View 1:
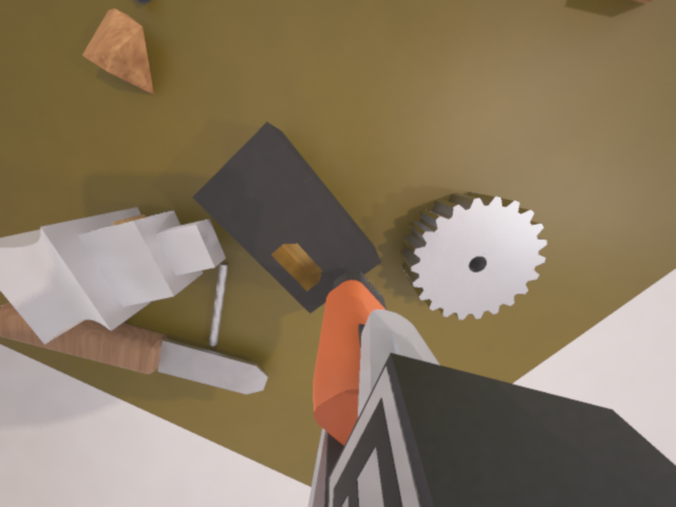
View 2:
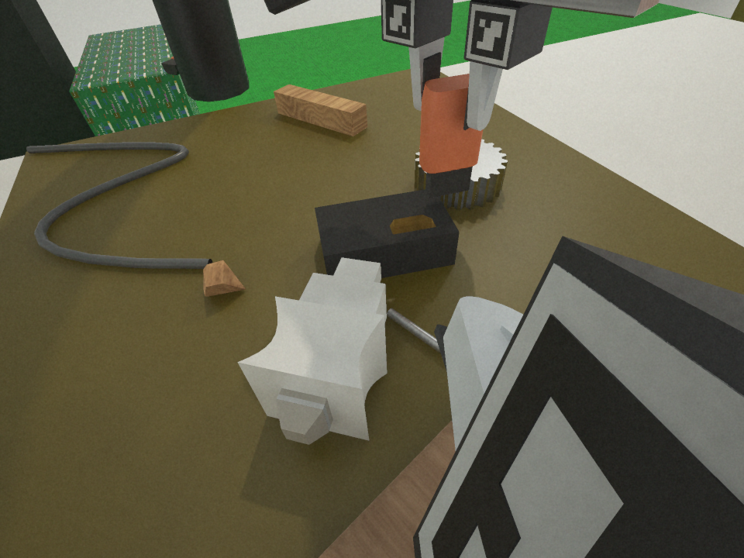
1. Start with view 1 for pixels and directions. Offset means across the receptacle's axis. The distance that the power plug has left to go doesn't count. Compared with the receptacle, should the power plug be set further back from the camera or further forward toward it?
Further forward
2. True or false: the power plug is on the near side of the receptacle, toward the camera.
False
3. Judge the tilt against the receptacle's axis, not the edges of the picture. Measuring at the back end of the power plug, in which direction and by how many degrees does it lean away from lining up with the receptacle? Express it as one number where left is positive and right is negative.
+2°
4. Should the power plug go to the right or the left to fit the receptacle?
It should go to the left.
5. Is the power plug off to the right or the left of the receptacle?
It's off to the right.
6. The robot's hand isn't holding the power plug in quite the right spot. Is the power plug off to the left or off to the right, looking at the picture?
It's off to the right.
